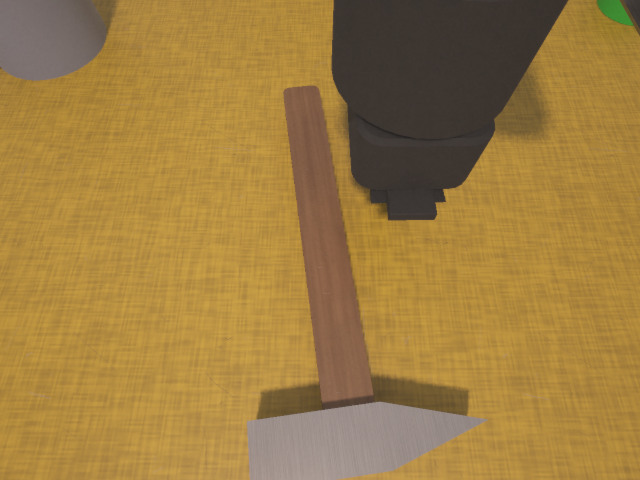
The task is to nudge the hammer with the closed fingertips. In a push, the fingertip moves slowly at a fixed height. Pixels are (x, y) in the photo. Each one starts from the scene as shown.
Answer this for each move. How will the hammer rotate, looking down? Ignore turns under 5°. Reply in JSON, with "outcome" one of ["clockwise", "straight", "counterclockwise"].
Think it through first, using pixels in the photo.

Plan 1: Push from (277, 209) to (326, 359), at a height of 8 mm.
Center of mass: (341, 409)
Looking along the push, its line passes 1 mm left of the center of mass.
The fingertip meets that side 79° from head-on, so it slides along it, and the force ends up left of the center of mass.
That turns it clockwise.
Answer: {"outcome": "clockwise"}

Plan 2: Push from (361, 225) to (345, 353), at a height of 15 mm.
Center of mass: (341, 409)
Looking along the push, its line passes 2 mm right of the center of mass.
The fingertip meets that side 74° from head-on, so it slides along it, and the force ends up right of the center of mass.
That turns it counterclockwise.
Answer: {"outcome": "counterclockwise"}

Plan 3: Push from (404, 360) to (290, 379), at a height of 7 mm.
Center of mass: (341, 409)
Looking along the push, its line passes 17 mm right of the center of mass.
Pushing on the right turns it counterclockwise.
Answer: {"outcome": "counterclockwise"}

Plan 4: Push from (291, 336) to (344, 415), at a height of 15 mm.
Center of mass: (341, 409)
The line of the push goes through the center of mass.
The fingertip meets that side 62° from head-on, so it slides along it, and the force ends up left of the center of mass.
That turns it clockwise.
Answer: {"outcome": "clockwise"}

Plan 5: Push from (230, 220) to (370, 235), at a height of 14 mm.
Center of mass: (341, 409)
Looking along the push, its line passes 88 mm left of the center of mass.
Pushing on the left turns it clockwise.
Answer: {"outcome": "clockwise"}

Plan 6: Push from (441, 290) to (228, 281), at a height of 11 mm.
Center of mass: (341, 409)
Looking along the push, its line passes 59 mm right of the center of mass.
Pushing on the right turns it counterclockwise.
Answer: {"outcome": "counterclockwise"}

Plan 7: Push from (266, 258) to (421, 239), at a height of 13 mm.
Center of mass: (341, 409)
Looking along the push, its line passes 78 mm left of the center of mass.
Pushing on the left turns it clockwise.
Answer: {"outcome": "clockwise"}
